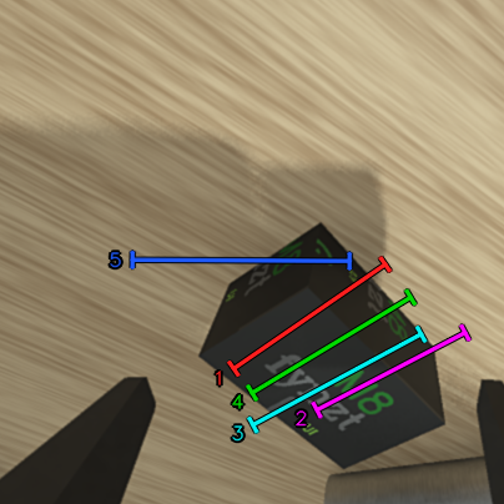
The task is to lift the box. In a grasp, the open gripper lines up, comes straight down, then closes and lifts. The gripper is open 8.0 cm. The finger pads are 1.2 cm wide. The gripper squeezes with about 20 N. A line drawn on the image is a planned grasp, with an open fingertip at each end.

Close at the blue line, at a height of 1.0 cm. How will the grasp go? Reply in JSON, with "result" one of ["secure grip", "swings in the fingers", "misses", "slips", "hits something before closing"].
{"result": "hits something before closing"}
